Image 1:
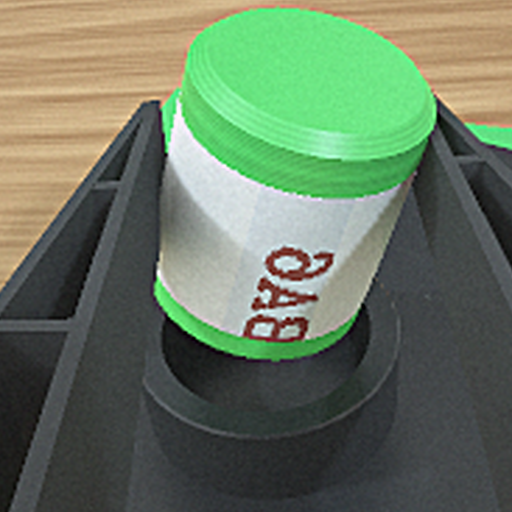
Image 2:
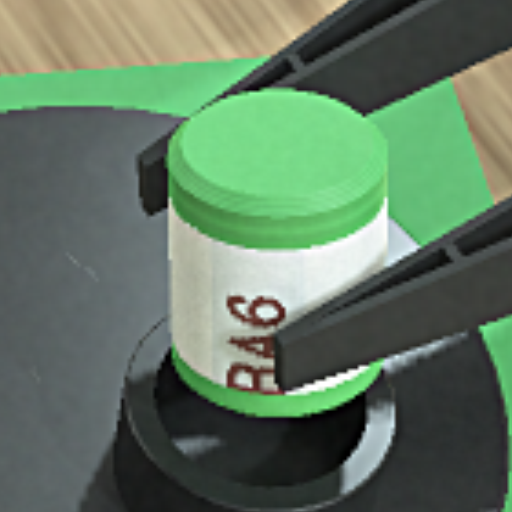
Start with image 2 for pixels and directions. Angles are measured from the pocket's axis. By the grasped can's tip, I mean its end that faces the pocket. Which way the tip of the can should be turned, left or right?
It should be turned to the left.
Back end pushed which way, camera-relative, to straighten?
Toward the camera.
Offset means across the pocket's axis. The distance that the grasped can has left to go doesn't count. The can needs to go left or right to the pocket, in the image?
Left
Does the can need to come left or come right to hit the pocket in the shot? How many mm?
Left, 1.1 mm
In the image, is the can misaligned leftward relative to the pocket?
No
